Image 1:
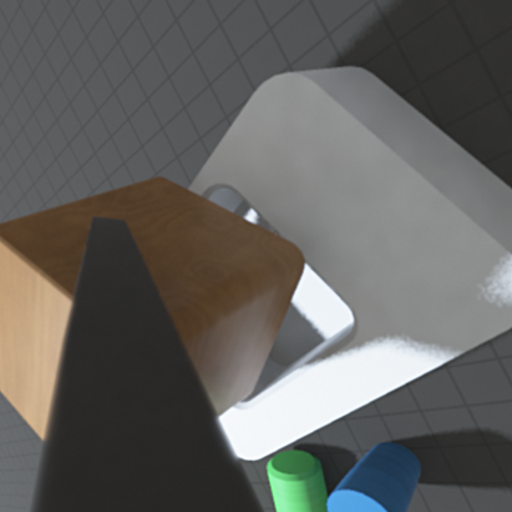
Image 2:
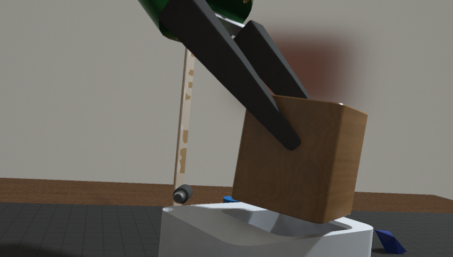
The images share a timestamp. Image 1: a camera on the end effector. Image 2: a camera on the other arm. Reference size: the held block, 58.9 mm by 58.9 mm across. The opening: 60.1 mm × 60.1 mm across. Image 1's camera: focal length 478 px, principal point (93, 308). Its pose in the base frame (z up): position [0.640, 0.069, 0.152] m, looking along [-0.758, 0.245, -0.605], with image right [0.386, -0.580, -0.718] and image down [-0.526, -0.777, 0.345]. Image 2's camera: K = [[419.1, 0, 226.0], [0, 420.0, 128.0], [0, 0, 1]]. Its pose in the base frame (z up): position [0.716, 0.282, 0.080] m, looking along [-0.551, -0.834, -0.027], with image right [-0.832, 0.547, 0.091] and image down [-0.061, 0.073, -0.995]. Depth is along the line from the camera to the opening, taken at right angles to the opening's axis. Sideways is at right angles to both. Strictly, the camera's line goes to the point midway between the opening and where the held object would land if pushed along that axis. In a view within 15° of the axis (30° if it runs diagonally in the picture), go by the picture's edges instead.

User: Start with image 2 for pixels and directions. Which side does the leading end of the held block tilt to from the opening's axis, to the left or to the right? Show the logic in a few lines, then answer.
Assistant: Leading end at (291, 206)
50 mm back along its center line: (305, 126)
If it were straight, that would be at (299, 125)
The difference has a component of 6.2 px to the right
At about 1.66 px/mm, that's 6.2 / 1.66 = 3.7 mm
Its tail end leans asin(3.7 / 50) = 4° that way, so its leading end points to the left
Answer: left

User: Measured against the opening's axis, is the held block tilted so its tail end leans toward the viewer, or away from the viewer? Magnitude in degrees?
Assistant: away, 1 degree

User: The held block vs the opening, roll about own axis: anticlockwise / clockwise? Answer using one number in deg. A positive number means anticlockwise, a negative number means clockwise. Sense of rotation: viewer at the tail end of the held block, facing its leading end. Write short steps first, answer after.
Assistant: Across its leading end, its midline runs from (251, 195) to (337, 219)
Matched to the opening, that would run from (261, 195) to (327, 220)
So it's rolled about 21° anticlockwise
Answer: +21

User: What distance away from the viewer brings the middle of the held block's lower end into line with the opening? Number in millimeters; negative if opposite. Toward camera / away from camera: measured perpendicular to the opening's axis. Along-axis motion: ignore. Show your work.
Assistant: Image 2: leading end at (291, 206), opening at (285, 218)
Image 1: leading end at (200, 287), opening at (228, 305)
Let g be the gap along the axis, d the offset away from image 2's camera, and s the offset to the right in image 2
s ≈ 3.3 mm
In image 2 it looks 7.8 mm out along the axis: 0.98 g + 0.22 d = 7.8
In image 1 it looks -9.9 mm across the axis (down is positive): 0.82 d - 0.58 s = -9.9
Solving: g = 10.1 mm, d = -9.7 mm
Answer: +9.7
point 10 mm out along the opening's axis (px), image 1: (212, 316)
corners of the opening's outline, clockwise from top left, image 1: (219, 180), (361, 326), (236, 411), (137, 291)
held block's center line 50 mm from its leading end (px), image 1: (84, 347)
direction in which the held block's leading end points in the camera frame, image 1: [0.76, -0.35, 0.54]
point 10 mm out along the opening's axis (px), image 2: (286, 203)
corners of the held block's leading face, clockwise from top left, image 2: (228, 198), (271, 193), (351, 214), (319, 224)
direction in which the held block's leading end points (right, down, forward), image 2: [-0.17, 0.99, 0.02]
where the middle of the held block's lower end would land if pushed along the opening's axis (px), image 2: (290, 223)
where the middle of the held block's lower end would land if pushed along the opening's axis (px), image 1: (218, 277)
